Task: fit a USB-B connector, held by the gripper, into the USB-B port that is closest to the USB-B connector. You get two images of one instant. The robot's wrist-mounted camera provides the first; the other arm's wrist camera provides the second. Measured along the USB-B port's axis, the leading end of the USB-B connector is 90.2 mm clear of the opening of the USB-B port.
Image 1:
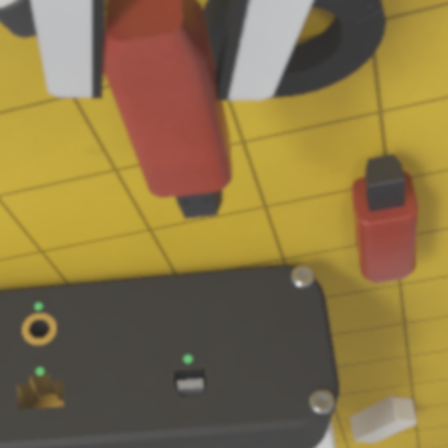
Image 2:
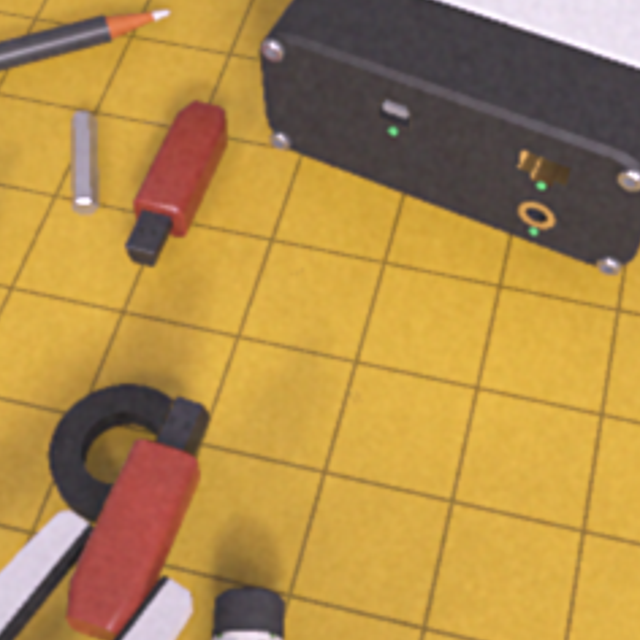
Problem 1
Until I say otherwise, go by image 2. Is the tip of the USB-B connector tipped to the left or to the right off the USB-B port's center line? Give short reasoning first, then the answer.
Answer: Tip at (191, 407)
30 mm back along its center line: (132, 539)
If it were straight, that would be at (113, 531)
The difference has a component of 20.4 px to the right
At about 5.15 px/mm, that's 20.4 / 5.15 = 4.0 mm
Its tail end leans asin(4.0 / 30) = 8° that way, so its tip points to the left
So: Left
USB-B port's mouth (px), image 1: (190, 382)
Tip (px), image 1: (200, 199)
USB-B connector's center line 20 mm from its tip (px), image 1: (181, 134)
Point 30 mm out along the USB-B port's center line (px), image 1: (187, 336)
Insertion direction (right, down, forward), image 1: [0.11, 0.42, 0.90]
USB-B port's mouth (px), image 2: (394, 113)
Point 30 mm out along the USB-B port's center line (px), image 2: (338, 203)
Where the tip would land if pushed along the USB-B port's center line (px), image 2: (379, 107)
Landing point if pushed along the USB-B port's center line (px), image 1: (205, 382)

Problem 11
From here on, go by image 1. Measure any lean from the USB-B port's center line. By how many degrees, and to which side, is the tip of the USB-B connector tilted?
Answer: 8° to the right

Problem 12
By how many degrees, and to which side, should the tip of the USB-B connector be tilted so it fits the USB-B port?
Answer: 8° to the left

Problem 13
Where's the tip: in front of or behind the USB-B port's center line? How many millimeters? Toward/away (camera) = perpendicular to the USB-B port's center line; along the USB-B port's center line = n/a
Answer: 0.1 mm in front
